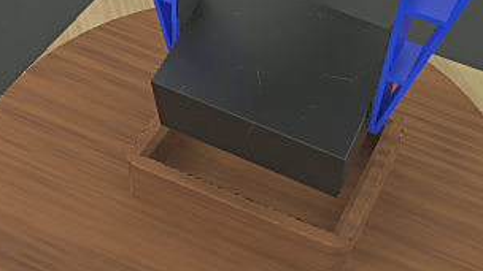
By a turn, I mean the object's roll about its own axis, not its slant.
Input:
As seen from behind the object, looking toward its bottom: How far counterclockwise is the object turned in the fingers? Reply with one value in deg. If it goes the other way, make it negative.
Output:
0
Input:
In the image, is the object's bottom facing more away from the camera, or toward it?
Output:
away
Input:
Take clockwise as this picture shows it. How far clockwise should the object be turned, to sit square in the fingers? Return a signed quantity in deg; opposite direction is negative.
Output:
0
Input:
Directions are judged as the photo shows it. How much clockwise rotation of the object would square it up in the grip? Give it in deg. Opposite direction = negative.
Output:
0
